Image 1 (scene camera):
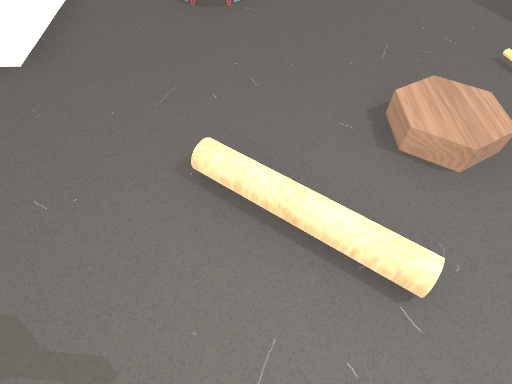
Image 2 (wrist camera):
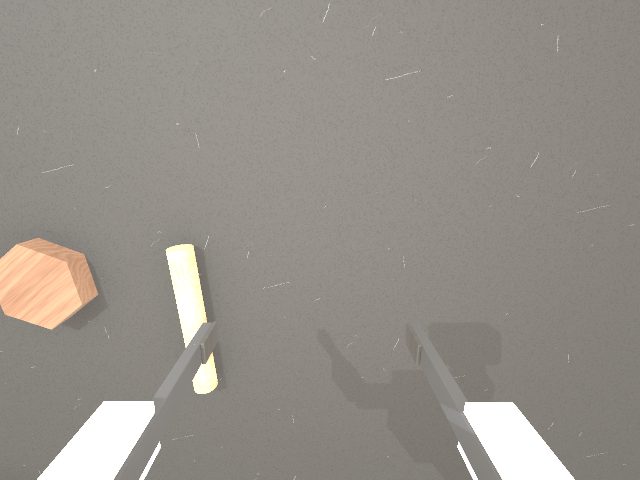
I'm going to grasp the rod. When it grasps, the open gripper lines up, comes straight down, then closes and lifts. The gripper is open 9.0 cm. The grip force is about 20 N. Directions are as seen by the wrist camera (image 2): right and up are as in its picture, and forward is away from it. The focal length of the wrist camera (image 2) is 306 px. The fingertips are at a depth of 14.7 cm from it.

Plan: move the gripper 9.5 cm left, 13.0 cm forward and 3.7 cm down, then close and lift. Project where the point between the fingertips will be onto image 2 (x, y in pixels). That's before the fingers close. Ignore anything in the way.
[211, 329]

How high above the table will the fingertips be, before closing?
0.5 cm

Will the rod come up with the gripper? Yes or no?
Yes

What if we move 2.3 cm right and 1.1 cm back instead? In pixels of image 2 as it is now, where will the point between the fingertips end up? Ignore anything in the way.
[362, 338]

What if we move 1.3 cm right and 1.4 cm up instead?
[339, 302]

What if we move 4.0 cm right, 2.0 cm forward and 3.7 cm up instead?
[386, 253]

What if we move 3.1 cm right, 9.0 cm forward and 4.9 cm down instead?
[354, 360]
